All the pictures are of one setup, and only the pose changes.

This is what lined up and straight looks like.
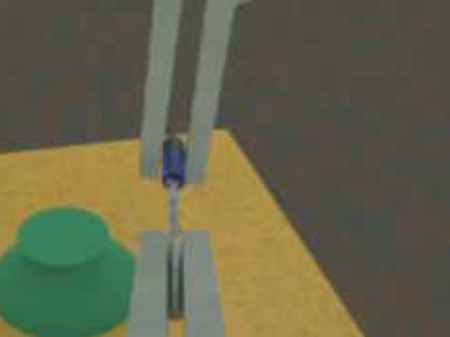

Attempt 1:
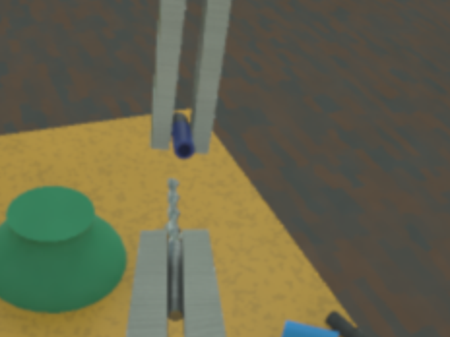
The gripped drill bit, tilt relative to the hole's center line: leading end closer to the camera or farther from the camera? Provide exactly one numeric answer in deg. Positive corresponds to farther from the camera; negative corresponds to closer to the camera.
2
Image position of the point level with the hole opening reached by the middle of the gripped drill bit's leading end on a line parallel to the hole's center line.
(166,135)

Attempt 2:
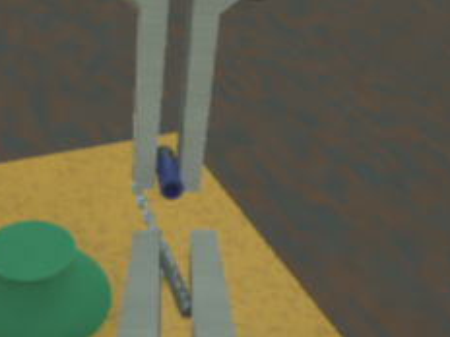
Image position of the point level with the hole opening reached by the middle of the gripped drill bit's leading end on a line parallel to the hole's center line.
(135,184)

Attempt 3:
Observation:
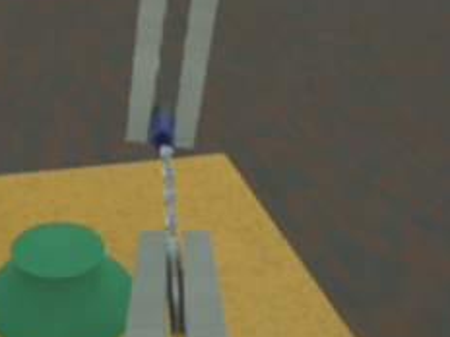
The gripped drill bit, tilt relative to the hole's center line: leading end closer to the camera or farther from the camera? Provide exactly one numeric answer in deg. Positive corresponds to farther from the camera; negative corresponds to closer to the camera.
-20
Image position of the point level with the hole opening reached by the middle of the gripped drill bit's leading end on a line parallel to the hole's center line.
(166,143)

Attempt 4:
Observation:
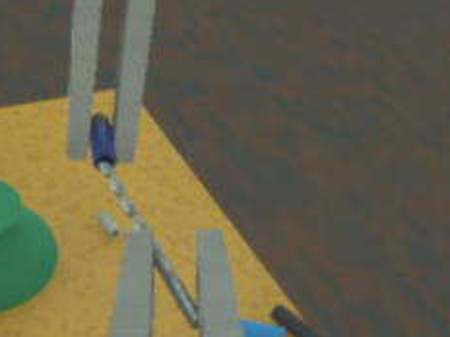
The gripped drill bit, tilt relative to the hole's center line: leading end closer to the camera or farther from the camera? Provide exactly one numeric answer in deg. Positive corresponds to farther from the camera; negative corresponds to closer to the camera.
-8
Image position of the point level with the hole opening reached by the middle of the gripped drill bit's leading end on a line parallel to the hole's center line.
(104,161)

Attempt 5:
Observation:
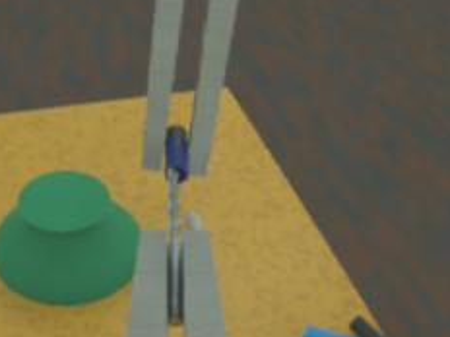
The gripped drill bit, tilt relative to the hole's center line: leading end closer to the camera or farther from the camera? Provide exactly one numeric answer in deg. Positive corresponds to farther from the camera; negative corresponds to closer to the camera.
0
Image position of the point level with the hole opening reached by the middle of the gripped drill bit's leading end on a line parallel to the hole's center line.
(174,171)

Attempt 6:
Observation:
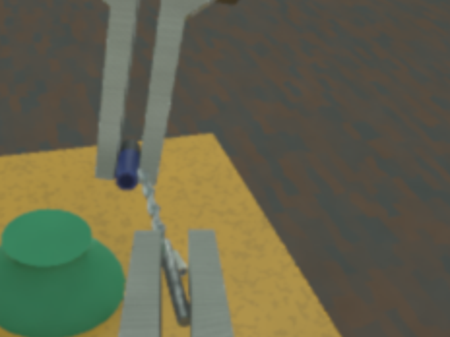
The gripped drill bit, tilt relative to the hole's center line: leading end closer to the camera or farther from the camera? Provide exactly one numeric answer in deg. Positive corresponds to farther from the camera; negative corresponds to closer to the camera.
-4
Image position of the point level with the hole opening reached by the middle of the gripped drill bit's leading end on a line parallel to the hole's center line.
(145,154)

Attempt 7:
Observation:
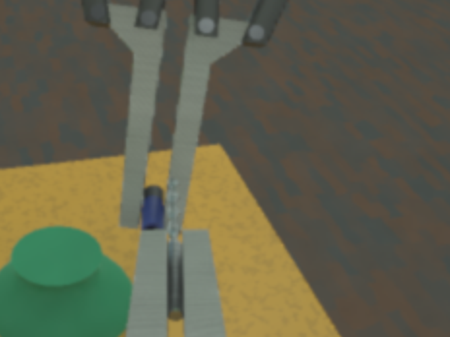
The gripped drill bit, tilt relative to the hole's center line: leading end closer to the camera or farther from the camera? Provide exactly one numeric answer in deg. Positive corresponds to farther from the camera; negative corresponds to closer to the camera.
0
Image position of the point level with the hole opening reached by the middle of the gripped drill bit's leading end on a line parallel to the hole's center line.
(173,176)
